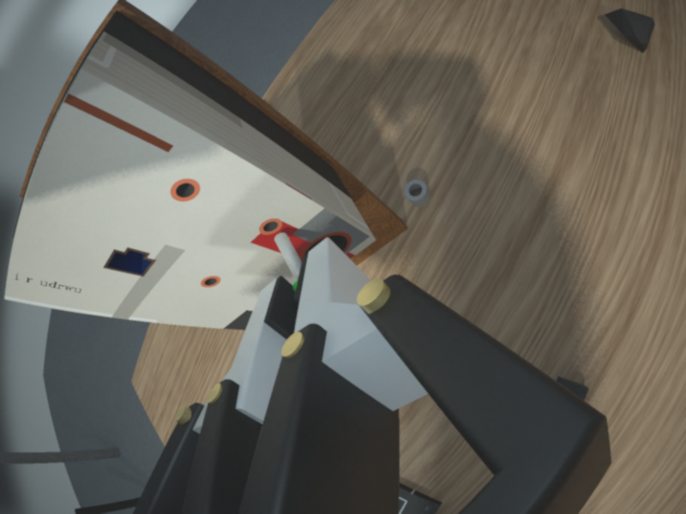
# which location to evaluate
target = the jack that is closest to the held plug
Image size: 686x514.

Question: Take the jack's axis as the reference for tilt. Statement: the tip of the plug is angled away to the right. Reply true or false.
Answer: false

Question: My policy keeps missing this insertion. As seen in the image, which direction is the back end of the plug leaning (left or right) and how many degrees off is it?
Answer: Right, 4.7 degrees

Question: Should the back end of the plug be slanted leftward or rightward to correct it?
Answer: It should be slanted leftward.

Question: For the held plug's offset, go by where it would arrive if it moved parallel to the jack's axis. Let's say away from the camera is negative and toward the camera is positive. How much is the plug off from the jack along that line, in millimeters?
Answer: -2.6 mm

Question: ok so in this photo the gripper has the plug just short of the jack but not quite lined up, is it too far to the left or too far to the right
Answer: too far to the right

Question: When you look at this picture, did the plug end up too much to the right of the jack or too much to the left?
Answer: right
